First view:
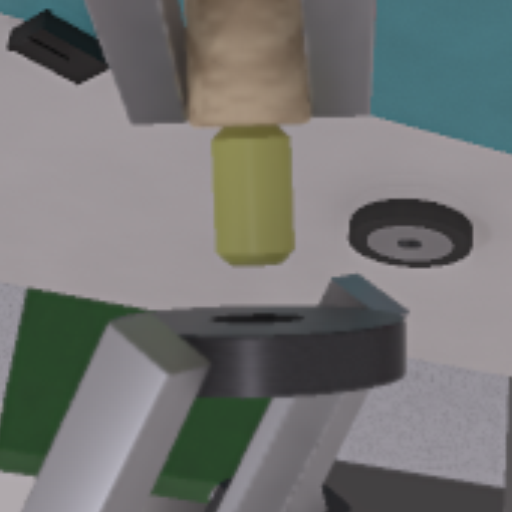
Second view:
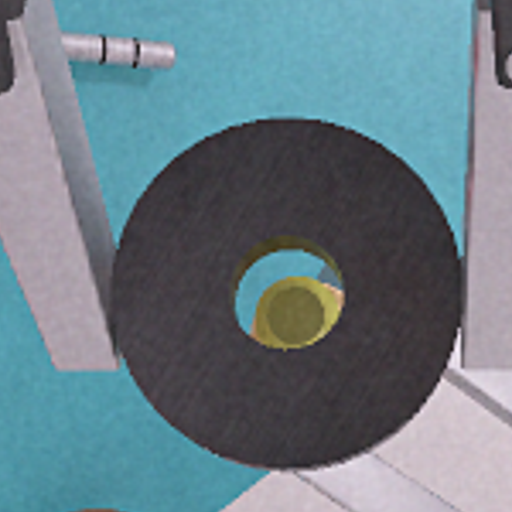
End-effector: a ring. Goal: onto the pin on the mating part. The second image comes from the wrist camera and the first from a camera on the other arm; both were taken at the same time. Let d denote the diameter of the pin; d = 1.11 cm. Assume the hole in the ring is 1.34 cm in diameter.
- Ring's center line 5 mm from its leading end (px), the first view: (257, 354)
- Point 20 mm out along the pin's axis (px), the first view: (261, 404)
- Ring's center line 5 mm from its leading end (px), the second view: (288, 296)
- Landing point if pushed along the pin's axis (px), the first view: (255, 263)
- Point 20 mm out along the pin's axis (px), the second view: (279, 285)
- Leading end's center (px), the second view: (290, 304)
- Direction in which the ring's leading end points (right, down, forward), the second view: [0.01, 0.03, 1.00]
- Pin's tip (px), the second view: (295, 315)
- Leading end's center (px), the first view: (257, 318)
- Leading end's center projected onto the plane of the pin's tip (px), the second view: (295, 315)
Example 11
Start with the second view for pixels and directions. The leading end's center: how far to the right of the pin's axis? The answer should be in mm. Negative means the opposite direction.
0.0
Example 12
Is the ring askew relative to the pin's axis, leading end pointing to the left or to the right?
Left
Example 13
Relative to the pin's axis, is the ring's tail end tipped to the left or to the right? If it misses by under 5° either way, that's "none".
none
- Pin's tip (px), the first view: (255, 263)
